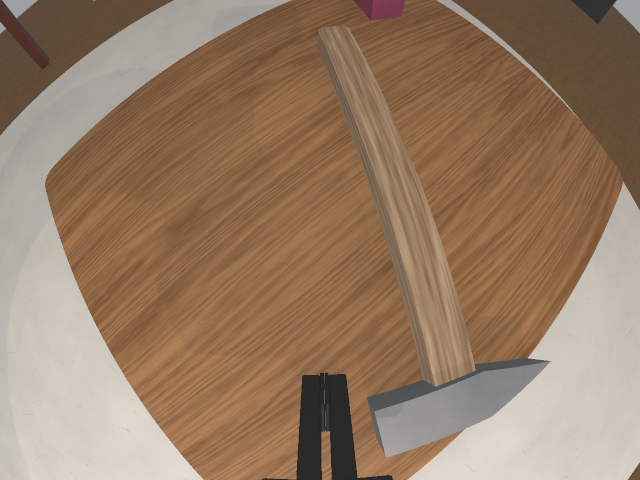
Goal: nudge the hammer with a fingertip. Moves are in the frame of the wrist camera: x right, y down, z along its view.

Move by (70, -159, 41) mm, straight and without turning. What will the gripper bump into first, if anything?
The hammer

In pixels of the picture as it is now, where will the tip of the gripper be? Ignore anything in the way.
(429, 106)

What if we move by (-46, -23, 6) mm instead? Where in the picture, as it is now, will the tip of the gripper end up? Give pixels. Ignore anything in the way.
(232, 337)

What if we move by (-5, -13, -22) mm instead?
(313, 383)

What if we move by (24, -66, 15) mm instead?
(371, 251)

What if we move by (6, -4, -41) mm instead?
(343, 428)
